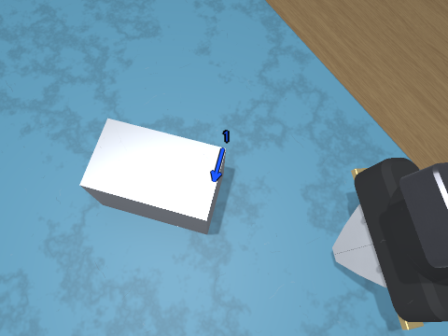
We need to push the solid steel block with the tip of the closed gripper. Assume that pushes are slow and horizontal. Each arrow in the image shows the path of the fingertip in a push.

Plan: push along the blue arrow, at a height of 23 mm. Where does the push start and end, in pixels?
From (222, 149) to (214, 180)

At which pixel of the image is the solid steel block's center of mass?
(159, 178)

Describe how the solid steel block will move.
It slides, and turns clockwise by about 20° (seen from above).
